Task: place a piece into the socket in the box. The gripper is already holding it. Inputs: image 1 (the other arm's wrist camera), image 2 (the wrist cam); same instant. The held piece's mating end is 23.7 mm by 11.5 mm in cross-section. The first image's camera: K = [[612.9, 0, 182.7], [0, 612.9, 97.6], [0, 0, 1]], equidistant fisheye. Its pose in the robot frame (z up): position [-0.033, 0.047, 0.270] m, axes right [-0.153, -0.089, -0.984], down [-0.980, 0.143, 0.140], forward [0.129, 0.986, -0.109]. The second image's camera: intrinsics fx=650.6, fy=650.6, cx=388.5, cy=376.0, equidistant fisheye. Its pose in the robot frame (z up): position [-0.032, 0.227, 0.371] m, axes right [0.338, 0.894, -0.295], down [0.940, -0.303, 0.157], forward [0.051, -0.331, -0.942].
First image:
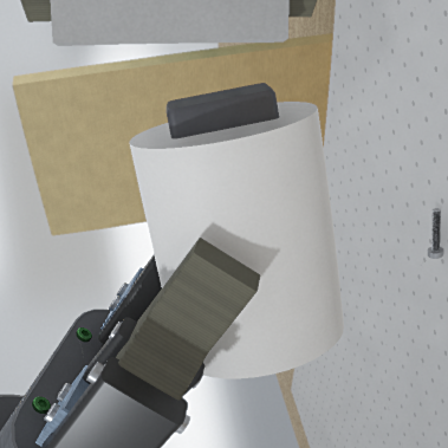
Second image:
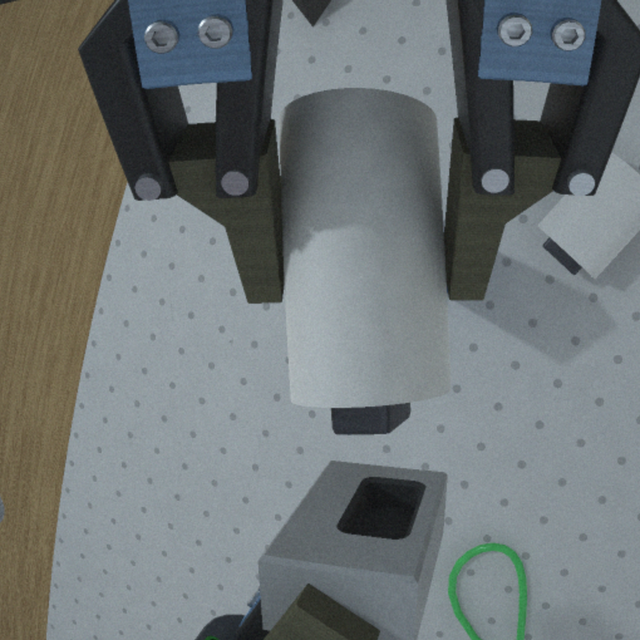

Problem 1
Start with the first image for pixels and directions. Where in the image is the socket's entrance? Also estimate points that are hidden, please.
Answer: (181, 29)
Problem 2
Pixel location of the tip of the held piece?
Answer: (218, 95)
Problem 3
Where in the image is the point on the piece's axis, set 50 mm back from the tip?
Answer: (253, 296)
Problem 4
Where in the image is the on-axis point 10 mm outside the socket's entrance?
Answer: (182, 73)
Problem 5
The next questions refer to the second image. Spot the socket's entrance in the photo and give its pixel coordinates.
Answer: (384, 505)
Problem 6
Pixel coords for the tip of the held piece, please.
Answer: (374, 424)
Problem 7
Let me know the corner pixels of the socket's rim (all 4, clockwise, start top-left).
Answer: (368, 477), (422, 483), (403, 537), (339, 529)
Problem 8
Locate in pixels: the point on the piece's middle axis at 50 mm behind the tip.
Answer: (362, 180)
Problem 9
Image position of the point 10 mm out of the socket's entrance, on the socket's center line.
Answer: (385, 459)
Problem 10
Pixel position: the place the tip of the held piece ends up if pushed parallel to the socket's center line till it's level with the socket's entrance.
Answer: (372, 486)
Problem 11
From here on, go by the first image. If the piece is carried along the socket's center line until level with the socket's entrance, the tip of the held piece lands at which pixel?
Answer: (218, 31)
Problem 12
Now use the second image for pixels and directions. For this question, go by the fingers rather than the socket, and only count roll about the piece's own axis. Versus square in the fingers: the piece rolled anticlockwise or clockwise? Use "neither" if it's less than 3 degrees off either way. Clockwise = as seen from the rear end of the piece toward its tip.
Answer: clockwise
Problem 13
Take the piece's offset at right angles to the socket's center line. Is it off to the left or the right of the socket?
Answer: left
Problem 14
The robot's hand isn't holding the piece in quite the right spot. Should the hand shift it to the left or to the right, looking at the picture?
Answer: It should shift it to the right.
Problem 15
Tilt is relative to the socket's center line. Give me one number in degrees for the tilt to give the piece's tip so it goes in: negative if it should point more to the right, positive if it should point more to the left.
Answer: +4°
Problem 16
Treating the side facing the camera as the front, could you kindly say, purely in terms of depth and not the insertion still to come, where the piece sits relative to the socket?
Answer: Behind it
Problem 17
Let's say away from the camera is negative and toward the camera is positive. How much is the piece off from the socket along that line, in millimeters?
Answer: -8.4 mm
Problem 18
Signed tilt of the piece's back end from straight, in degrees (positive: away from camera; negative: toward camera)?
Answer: +11°
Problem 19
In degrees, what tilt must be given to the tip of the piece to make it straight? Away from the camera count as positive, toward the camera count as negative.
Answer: +11°
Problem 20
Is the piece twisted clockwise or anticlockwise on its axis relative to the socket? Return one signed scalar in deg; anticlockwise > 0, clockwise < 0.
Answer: -2
